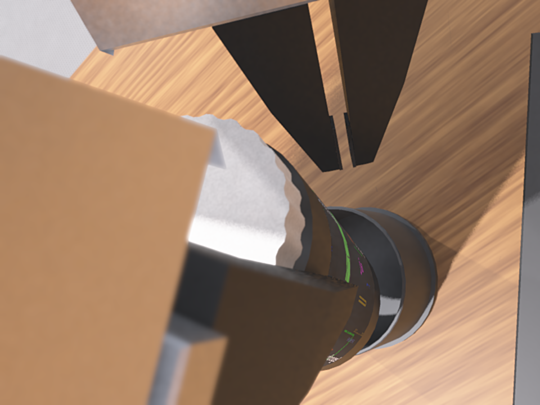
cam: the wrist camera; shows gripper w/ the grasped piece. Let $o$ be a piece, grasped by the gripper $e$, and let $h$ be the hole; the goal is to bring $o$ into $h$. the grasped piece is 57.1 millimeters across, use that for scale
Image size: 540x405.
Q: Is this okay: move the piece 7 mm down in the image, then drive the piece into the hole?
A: Not yet. That move goes the wrong way. Swing the piece's tail end 12 deg down in the image and 13 deg away from the camera, pivoting on its leading end. Shift the piece 7 mm up in the image. Then slide it straight in.
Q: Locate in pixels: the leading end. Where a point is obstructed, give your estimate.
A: (312, 300)
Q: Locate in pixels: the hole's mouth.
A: (332, 280)
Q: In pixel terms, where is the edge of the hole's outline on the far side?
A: (271, 289)
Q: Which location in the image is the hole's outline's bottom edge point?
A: (343, 354)
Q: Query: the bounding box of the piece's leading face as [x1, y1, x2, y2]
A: [252, 238, 375, 366]
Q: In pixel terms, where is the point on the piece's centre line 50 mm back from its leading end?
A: (271, 275)
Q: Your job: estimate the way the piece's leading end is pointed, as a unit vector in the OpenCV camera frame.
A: [0.34, 0.32, 0.88]
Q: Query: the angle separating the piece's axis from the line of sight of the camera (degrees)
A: 18 deg
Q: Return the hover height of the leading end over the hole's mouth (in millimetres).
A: 18 mm
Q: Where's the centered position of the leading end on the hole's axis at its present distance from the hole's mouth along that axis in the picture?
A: (313, 282)
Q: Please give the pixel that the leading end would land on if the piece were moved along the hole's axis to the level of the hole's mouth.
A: (330, 297)
